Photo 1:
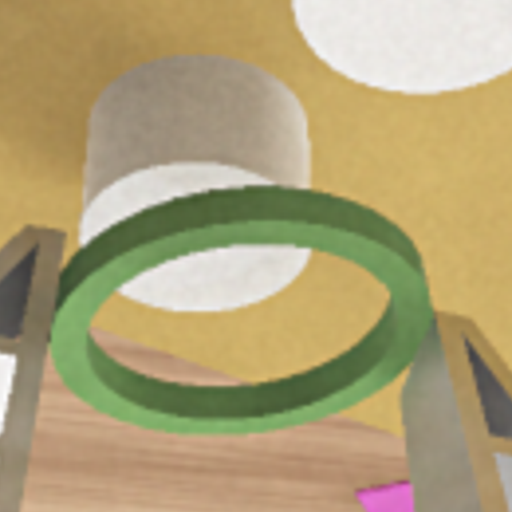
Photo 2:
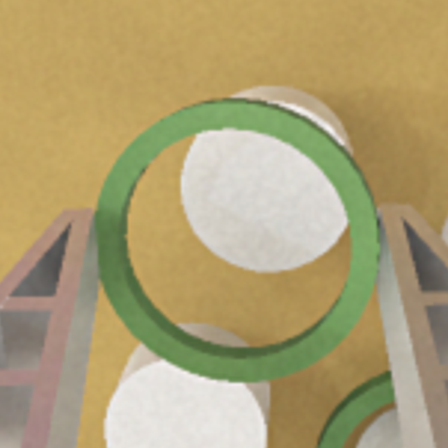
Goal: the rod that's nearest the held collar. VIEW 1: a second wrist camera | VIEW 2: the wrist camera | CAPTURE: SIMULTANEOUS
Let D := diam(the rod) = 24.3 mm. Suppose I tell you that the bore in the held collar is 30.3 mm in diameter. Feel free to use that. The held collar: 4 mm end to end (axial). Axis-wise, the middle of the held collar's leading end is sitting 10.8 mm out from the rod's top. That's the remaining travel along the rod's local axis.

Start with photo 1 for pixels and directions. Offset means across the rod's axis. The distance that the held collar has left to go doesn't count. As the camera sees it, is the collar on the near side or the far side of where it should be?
the near side
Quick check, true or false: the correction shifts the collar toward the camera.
False
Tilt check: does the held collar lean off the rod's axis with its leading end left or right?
left
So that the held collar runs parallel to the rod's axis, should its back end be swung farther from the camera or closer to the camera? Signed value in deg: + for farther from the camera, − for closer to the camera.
-2
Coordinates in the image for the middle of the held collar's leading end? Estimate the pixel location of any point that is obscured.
(237, 304)
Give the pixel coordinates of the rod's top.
(195, 241)
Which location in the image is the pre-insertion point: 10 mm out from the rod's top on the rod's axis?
(194, 318)
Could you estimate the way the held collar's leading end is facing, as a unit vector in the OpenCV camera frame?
[-0.08, -0.83, 0.55]
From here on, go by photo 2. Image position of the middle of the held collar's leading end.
(238, 238)
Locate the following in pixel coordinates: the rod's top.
(267, 188)
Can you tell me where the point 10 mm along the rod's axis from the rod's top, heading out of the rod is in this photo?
(264, 205)
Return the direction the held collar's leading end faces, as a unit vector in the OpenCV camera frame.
[0.20, -0.26, 0.94]
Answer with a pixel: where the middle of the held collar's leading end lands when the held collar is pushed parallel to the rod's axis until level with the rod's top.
(243, 218)
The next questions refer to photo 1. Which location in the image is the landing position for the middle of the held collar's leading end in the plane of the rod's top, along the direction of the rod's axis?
(237, 221)
